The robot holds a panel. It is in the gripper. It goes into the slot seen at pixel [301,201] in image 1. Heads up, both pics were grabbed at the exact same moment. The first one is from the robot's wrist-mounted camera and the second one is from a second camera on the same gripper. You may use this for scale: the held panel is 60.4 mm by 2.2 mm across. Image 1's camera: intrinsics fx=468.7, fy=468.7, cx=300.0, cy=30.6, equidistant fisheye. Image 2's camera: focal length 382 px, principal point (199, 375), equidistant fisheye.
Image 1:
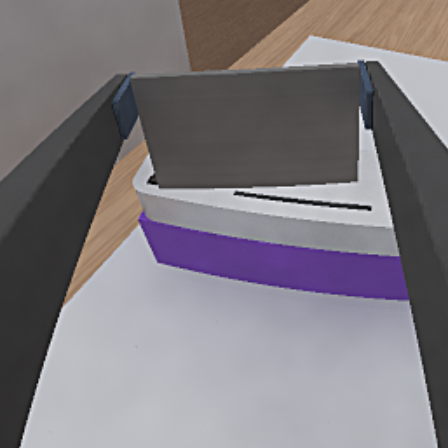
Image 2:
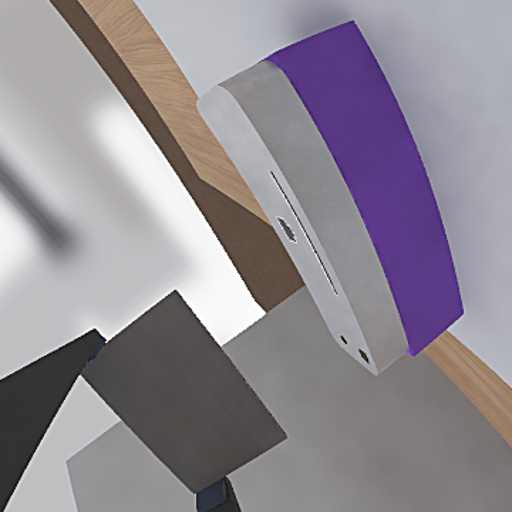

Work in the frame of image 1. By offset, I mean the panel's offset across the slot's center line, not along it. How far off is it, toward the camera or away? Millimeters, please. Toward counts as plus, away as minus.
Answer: +37.5 mm
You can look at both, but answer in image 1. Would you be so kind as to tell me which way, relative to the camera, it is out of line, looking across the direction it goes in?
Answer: Toward the camera
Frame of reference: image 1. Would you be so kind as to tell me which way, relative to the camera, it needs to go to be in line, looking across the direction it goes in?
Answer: Away from the camera
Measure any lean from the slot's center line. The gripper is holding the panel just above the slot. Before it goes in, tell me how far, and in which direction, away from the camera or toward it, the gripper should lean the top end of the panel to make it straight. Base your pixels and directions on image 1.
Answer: 6 degrees, toward the camera
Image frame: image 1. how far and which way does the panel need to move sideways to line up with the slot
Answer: 15.2 mm right
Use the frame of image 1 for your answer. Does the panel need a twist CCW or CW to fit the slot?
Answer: It needs a 12° twist CW.
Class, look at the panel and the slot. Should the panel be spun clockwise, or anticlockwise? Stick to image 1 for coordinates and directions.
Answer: clockwise
